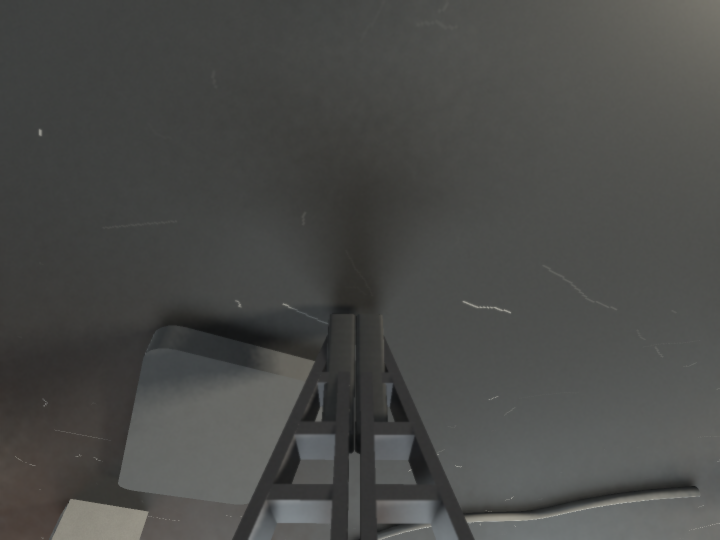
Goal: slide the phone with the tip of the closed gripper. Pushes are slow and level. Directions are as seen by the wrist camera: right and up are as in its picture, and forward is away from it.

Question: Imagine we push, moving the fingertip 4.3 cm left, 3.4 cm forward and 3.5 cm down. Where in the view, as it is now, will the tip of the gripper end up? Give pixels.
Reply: (250, 401)

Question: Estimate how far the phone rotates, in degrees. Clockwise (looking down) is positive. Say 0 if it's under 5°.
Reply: 0

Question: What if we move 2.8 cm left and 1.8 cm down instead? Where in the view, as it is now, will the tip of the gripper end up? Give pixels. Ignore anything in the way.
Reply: (267, 384)
